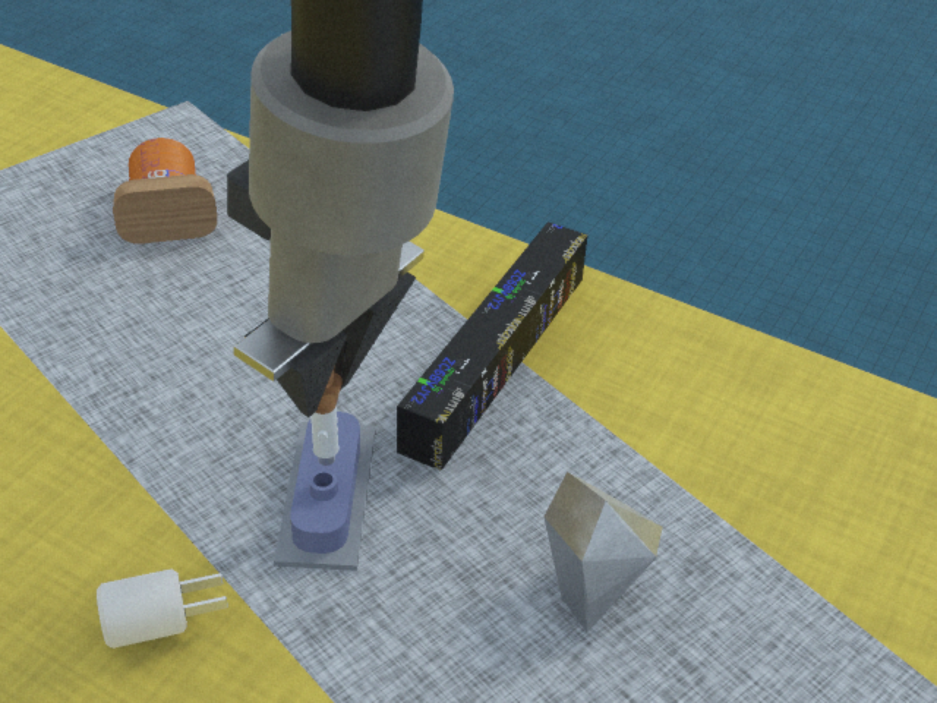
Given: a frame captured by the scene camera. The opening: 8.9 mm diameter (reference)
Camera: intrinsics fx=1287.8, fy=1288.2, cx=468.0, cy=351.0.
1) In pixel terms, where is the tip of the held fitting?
(326,459)
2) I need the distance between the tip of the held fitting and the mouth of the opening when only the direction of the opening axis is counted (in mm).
9
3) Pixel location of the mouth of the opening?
(323,479)
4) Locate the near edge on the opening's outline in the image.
(323,487)
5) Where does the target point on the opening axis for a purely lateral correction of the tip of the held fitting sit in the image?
(322,465)
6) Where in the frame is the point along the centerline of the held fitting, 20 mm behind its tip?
(324,429)
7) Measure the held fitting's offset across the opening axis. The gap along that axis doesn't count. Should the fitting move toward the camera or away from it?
toward
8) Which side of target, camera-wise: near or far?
Far.
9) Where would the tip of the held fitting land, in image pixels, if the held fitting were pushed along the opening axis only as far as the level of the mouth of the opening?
(327,473)
